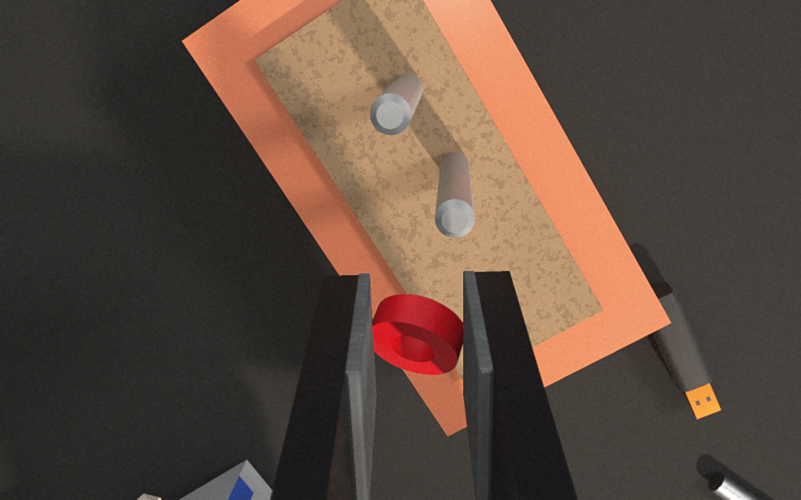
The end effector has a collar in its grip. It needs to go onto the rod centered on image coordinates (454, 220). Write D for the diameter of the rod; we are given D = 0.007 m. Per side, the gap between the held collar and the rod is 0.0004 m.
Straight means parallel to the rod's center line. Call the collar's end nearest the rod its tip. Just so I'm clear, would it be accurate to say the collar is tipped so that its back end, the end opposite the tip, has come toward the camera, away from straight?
No
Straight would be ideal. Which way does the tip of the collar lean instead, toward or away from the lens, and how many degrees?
Toward the lens, 35°
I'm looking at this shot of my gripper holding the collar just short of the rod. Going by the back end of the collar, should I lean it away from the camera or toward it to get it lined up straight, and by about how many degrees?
Toward the camera, 35°
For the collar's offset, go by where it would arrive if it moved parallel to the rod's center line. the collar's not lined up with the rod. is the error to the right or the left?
to the left
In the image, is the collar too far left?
Yes
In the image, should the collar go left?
No
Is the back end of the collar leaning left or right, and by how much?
Left, 13°
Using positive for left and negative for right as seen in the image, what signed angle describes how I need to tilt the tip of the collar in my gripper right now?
13°
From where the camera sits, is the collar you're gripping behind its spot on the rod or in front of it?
Behind
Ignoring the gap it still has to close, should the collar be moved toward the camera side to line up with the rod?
Yes
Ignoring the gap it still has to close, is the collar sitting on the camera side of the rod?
No
